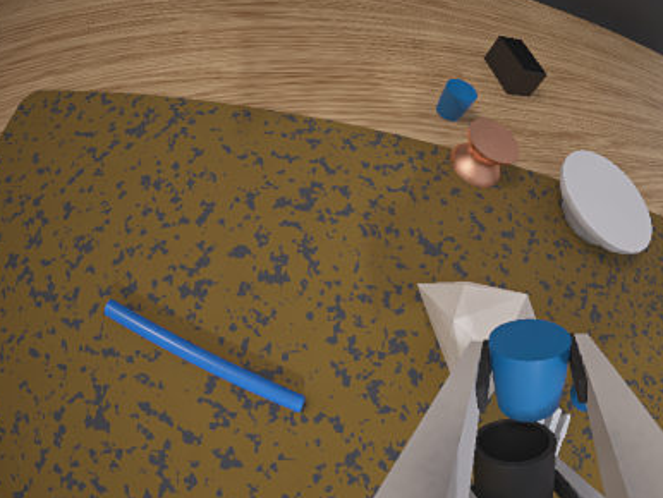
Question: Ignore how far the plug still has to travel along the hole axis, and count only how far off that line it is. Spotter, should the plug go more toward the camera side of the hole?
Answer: Yes
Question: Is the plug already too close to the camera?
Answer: No
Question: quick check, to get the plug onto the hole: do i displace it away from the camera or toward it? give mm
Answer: toward the camera, 2.2 mm
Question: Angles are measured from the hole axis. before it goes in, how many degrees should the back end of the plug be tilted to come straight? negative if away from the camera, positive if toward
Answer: -9°
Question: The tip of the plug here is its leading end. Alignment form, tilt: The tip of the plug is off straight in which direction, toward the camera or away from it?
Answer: The tip is off straight by 9° away from the camera.
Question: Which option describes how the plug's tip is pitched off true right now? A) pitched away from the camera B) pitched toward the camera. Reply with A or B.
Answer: A
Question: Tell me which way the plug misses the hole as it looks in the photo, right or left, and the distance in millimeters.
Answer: Right, 4.5 millimeters
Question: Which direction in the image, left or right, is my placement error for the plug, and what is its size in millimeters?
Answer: Right, 4.5 mm
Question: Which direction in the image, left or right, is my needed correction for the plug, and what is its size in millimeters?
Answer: Left, 4.5 mm
